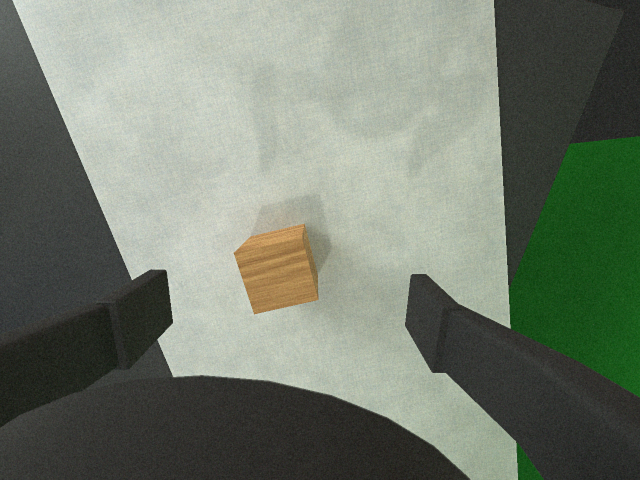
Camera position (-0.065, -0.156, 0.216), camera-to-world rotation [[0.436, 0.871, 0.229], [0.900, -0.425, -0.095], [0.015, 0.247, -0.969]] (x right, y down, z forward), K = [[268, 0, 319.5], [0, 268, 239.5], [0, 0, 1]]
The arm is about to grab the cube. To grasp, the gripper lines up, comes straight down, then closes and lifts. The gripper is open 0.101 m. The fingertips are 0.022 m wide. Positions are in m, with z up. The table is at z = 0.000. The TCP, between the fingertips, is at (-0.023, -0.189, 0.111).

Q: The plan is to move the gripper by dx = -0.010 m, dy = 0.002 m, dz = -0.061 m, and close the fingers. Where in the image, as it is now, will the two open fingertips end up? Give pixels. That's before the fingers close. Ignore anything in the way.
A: (214, 239) and (373, 242)

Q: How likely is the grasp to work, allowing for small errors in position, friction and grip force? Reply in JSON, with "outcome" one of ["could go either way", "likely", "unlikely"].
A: {"outcome": "unlikely"}
